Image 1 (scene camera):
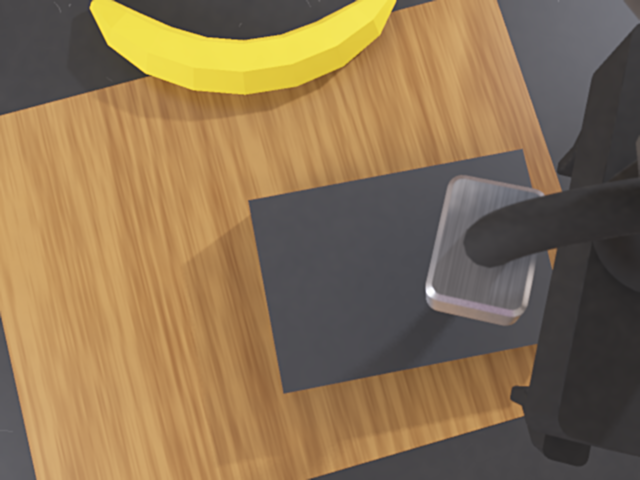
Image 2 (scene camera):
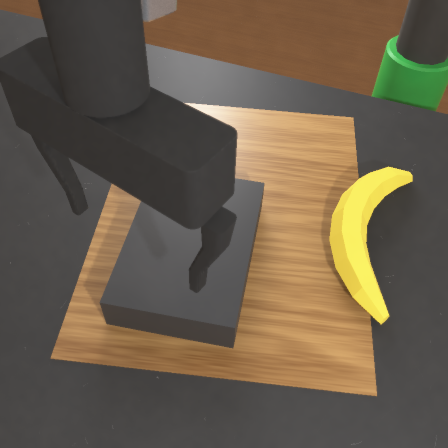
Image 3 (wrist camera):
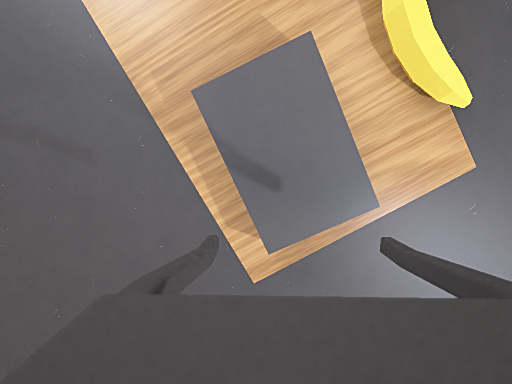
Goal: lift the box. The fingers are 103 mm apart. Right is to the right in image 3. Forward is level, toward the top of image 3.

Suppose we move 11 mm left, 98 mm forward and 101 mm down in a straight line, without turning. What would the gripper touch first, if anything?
The box
